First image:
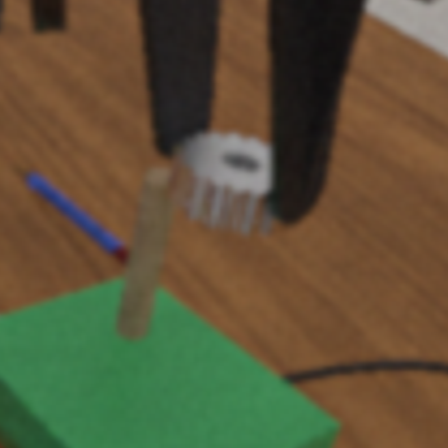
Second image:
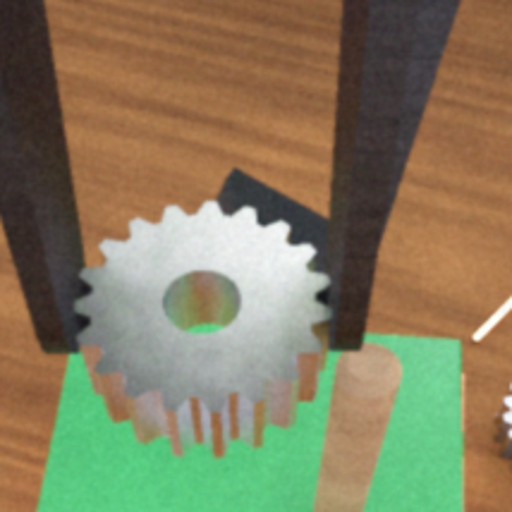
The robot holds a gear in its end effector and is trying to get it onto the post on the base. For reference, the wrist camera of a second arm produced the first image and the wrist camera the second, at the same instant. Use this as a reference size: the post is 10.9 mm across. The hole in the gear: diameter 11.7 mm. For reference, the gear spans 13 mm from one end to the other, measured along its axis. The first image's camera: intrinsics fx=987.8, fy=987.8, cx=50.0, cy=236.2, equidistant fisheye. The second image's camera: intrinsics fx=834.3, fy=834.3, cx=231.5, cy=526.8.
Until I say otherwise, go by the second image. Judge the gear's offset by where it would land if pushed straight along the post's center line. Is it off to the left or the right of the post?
left
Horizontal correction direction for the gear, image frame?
right
